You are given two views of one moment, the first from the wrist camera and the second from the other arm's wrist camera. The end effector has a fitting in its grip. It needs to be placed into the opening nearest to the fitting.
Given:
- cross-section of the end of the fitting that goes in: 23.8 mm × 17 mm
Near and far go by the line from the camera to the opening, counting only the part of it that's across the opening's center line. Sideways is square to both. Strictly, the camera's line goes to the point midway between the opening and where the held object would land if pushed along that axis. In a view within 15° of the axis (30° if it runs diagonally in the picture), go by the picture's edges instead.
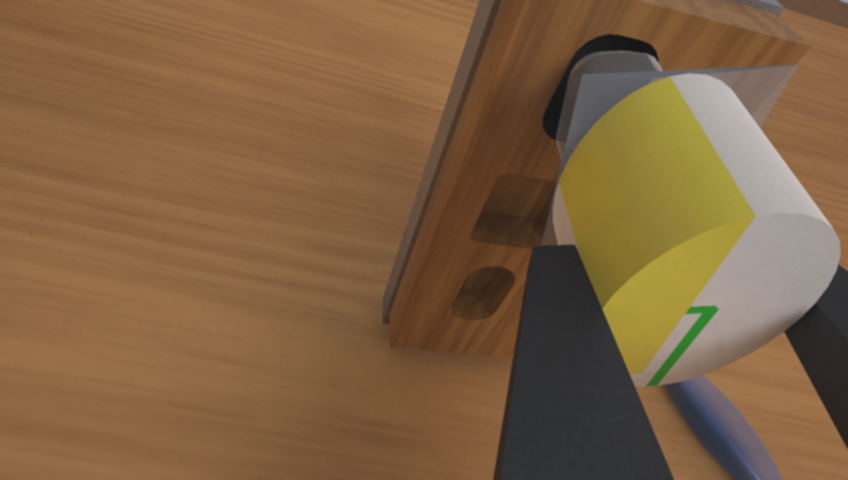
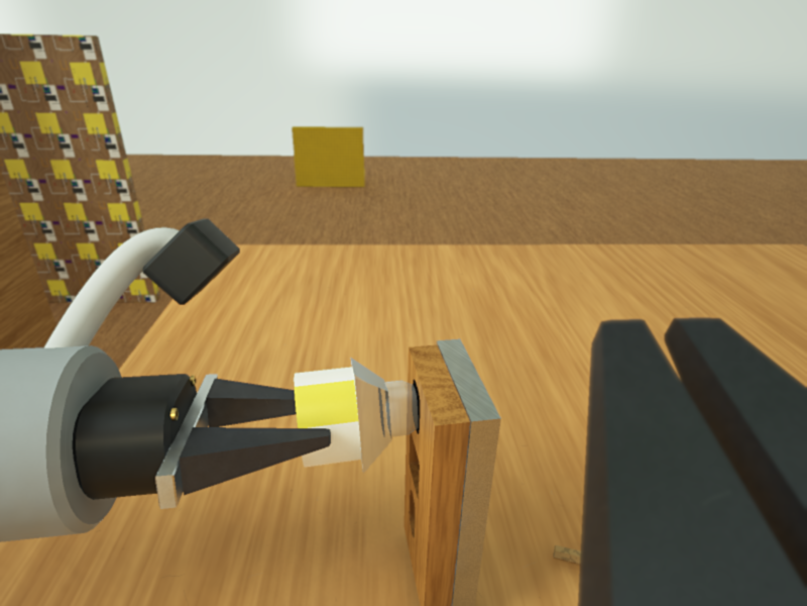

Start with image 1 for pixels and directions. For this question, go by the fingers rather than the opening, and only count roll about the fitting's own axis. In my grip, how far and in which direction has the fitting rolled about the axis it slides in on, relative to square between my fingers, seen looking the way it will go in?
2.9° counterclockwise
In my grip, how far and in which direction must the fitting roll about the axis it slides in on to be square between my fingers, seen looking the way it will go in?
2.9° clockwise
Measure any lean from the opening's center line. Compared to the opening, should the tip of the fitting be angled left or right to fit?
Left.
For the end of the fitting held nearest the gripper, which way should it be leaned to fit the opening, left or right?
right
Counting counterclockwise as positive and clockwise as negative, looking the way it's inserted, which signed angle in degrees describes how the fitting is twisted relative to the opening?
15.9°
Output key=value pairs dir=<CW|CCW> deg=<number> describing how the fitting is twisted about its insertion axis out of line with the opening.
dir=CCW deg=15.9
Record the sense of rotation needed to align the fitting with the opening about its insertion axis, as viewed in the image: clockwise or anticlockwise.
clockwise
